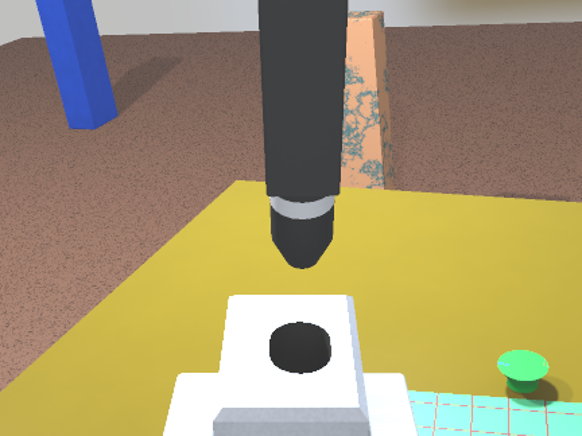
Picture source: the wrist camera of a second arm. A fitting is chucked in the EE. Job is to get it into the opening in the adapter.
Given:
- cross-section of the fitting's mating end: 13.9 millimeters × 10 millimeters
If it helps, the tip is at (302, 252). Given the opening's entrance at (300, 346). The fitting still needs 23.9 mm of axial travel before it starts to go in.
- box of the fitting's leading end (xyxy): [285, 236, 318, 268]
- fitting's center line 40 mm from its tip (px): (301, 35)
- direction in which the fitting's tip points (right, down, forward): [0.01, 0.75, 0.66]
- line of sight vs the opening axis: 52°
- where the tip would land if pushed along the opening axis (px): (301, 363)
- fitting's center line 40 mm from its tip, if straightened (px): (304, 11)
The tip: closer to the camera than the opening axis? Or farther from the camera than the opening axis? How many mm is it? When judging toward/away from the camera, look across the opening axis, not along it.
closer, 5.0 mm
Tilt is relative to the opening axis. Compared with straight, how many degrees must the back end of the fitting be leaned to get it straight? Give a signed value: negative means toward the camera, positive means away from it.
+13°
